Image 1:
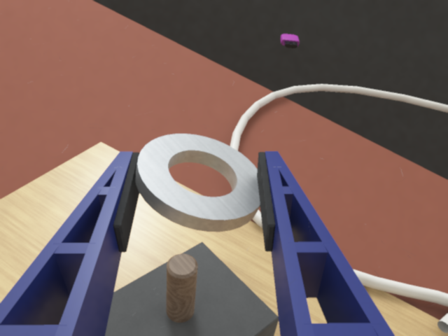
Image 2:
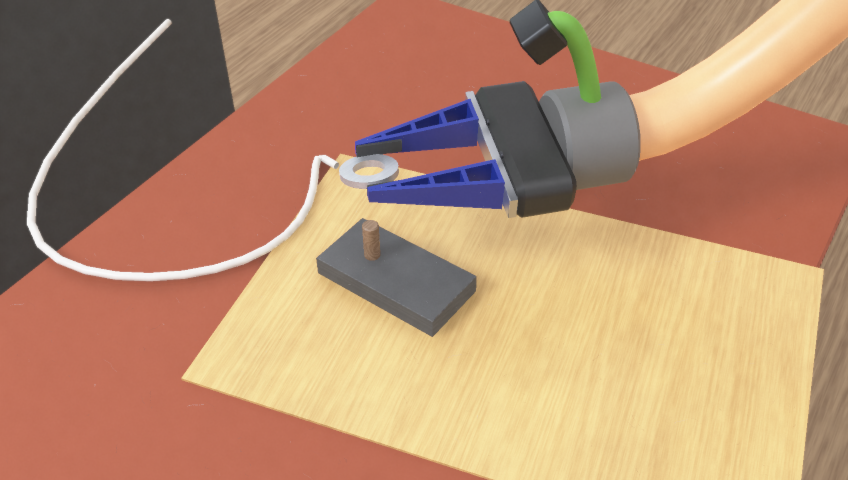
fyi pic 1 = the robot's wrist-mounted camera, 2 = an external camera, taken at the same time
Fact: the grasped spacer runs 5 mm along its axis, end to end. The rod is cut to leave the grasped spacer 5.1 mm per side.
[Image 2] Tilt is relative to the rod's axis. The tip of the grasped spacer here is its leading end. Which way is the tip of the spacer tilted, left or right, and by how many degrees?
Right, 3 degrees
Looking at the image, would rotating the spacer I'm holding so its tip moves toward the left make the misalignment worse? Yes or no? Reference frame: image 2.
No
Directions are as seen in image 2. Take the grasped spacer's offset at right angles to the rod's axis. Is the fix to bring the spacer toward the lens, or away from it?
Toward the lens, 4.5 mm.
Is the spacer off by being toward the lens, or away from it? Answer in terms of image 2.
Away from the lens, 4.5 mm.
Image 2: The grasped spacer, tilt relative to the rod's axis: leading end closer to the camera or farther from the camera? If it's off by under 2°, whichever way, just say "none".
Closer
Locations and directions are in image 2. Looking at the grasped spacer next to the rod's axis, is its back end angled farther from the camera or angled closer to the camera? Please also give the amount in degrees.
12° farther
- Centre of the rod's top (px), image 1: (182, 264)
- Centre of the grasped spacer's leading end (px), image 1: (199, 184)
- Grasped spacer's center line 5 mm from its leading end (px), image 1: (203, 172)
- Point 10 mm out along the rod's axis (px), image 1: (183, 246)
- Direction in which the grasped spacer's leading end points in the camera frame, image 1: [-0.29, 0.76, 0.58]
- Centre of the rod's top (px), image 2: (370, 224)
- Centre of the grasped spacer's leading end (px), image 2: (369, 174)
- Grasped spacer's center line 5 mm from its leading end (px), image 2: (368, 168)
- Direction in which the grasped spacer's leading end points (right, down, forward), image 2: [0.07, 0.84, 0.54]
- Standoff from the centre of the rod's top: 42.4 mm
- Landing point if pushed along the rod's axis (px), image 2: (372, 220)
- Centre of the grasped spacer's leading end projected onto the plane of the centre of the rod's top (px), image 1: (193, 269)
